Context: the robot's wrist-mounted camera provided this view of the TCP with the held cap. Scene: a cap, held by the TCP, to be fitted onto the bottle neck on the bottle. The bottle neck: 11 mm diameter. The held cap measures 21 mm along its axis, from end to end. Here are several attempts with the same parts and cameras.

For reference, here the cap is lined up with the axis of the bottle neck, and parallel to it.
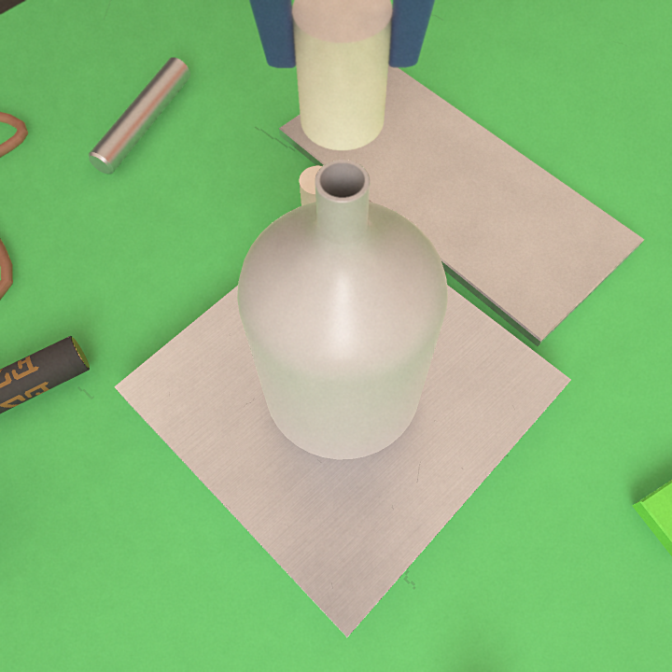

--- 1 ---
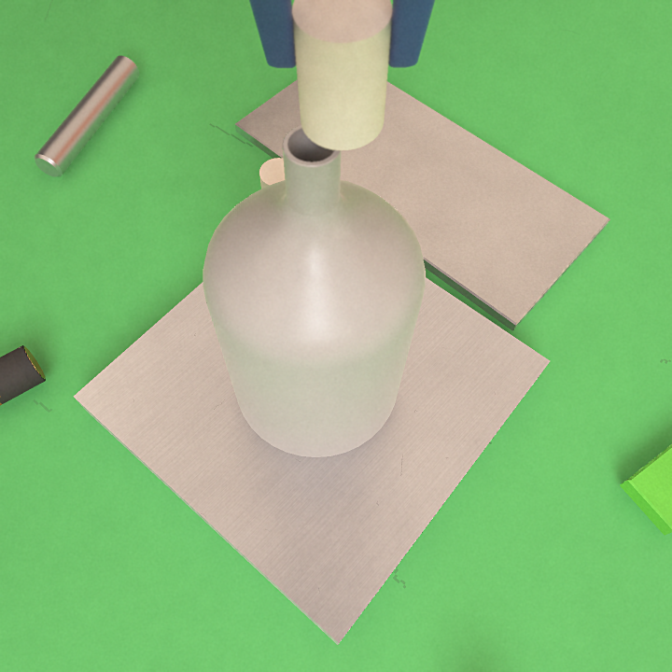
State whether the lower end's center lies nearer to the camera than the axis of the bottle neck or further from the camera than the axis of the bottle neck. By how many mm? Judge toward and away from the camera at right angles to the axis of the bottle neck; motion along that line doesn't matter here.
0.5 mm nearer
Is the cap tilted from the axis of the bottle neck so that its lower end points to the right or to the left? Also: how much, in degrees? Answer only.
2° right
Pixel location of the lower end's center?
[342, 120]

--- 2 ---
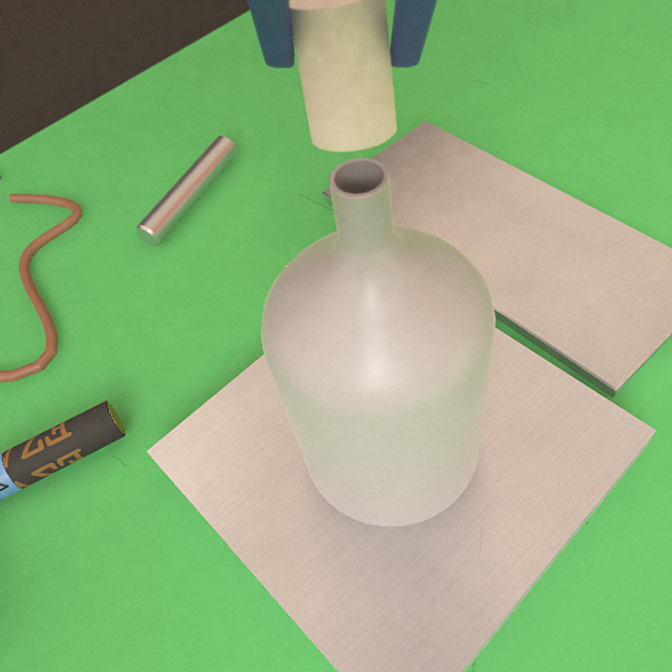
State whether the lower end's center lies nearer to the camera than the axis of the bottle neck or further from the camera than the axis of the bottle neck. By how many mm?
1.5 mm further
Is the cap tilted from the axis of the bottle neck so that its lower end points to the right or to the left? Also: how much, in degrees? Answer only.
1° right
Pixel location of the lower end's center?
[354, 134]

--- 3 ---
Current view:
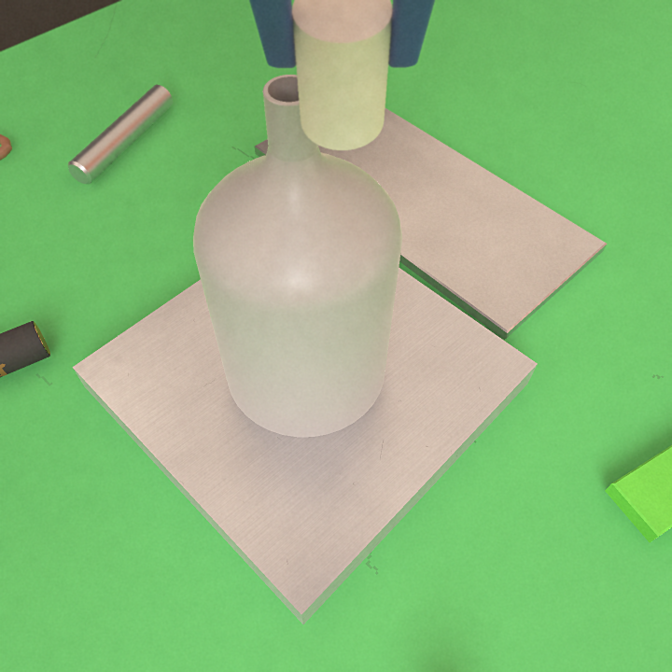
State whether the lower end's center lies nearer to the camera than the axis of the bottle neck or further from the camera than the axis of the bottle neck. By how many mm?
21.6 mm nearer
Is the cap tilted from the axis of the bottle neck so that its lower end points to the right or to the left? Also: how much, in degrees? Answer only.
1° right
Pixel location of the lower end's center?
[342, 120]

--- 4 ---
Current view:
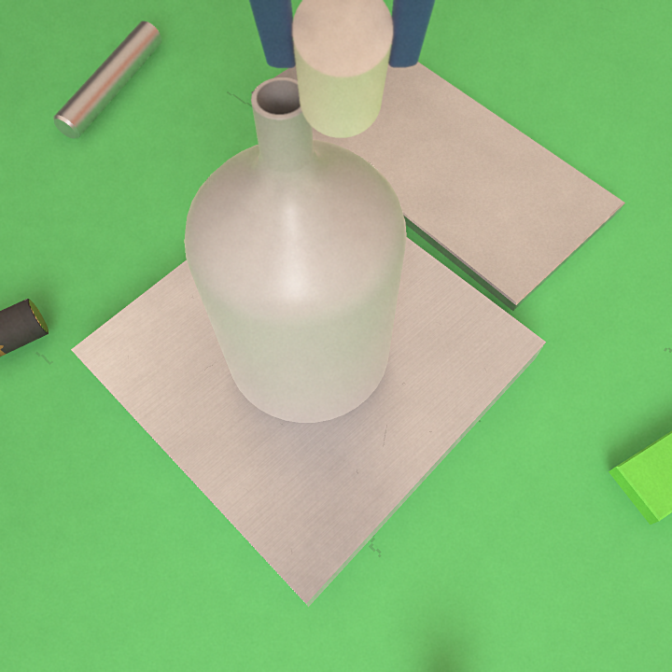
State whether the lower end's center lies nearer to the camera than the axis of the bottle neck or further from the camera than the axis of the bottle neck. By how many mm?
4.3 mm nearer
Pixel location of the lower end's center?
[340, 99]

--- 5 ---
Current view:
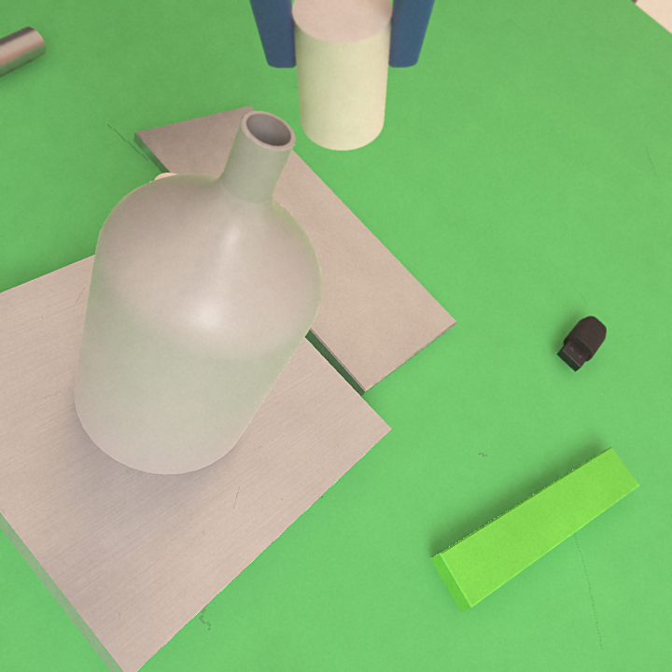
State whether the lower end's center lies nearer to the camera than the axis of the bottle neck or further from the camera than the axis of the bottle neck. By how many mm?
4.1 mm nearer
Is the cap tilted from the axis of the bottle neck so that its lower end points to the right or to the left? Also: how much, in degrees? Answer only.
20° right
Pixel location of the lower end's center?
[342, 120]

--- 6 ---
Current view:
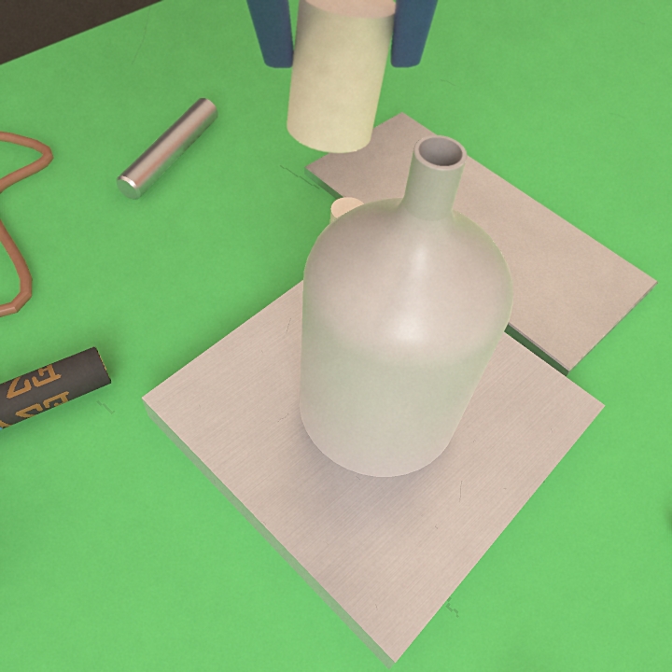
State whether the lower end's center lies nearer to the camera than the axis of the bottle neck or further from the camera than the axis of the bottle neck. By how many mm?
16.6 mm nearer
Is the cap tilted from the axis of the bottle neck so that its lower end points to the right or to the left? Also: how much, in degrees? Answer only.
3° left
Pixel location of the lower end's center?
[328, 131]

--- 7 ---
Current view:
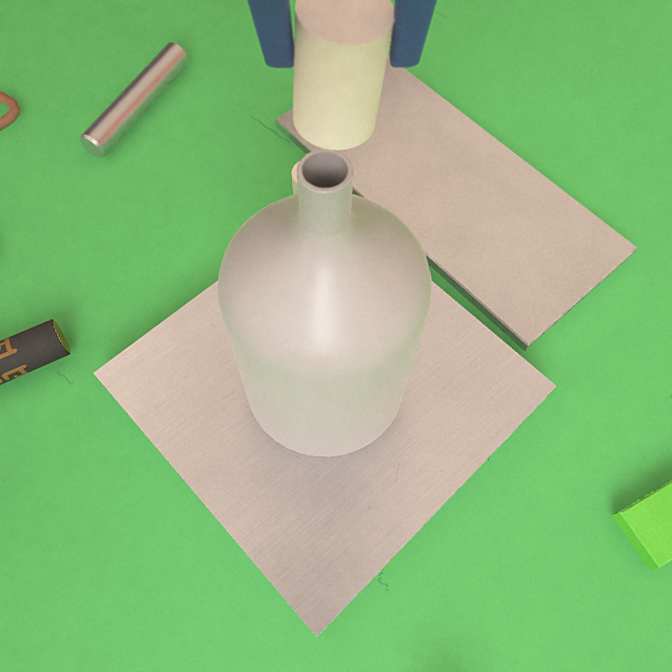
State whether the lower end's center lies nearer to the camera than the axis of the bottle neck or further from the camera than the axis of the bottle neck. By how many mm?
0.6 mm further
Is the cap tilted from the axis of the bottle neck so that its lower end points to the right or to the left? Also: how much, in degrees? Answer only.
4° left
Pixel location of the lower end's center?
[334, 119]
